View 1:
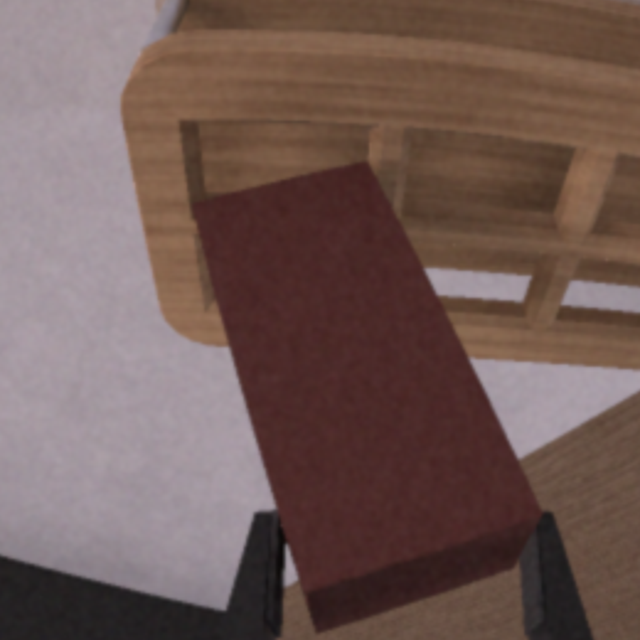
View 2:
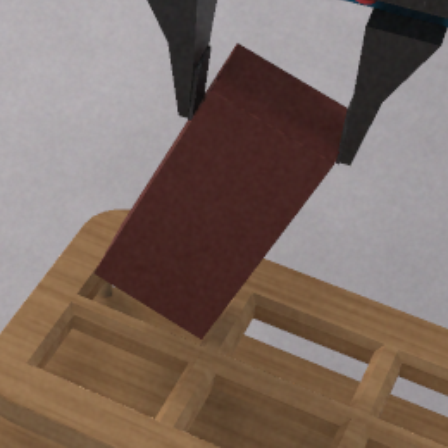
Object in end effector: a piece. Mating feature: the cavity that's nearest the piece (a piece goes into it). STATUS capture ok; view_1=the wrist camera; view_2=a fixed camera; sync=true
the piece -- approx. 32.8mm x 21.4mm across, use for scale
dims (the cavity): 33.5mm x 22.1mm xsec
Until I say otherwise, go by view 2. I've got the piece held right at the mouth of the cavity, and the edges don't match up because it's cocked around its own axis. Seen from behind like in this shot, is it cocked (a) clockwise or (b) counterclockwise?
b
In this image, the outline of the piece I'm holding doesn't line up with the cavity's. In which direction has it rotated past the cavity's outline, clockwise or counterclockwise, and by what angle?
Counterclockwise, 5°.
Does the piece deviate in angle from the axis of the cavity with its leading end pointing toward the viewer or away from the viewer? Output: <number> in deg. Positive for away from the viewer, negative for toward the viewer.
6
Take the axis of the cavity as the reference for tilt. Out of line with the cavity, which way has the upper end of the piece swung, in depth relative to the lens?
Toward the lens
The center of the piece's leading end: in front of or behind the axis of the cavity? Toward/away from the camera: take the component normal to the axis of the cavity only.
in front
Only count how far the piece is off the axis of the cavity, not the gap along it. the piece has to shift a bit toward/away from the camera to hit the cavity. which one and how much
away, 5 mm
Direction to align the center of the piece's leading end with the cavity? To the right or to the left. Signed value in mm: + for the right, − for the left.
0
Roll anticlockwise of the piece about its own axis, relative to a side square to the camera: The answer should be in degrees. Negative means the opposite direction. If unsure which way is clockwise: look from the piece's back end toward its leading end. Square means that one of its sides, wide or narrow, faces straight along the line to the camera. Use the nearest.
6
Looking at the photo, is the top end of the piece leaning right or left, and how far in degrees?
Right, 18°
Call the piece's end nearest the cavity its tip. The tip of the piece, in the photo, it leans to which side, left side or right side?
left
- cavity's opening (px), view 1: (281, 174)
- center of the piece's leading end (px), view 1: (285, 221)
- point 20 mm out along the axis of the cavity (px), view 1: (271, 246)
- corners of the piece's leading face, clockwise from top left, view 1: (190, 202), (366, 159), (367, 239), (210, 280)
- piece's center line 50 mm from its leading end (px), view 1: (368, 439)
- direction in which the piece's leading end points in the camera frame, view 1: [-0.32, -0.84, 0.44]
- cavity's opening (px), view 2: (159, 290)
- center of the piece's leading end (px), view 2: (160, 281)
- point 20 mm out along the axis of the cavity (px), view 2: (167, 235)
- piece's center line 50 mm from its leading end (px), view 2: (241, 164)
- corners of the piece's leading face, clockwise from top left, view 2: (121, 224), (225, 287), (201, 340), (93, 274)
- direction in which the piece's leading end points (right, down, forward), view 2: [-0.33, 0.68, 0.65]
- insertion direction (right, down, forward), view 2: [-0.05, 0.82, 0.56]
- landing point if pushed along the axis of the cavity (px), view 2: (156, 303)
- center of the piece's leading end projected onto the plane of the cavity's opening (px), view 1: (288, 193)
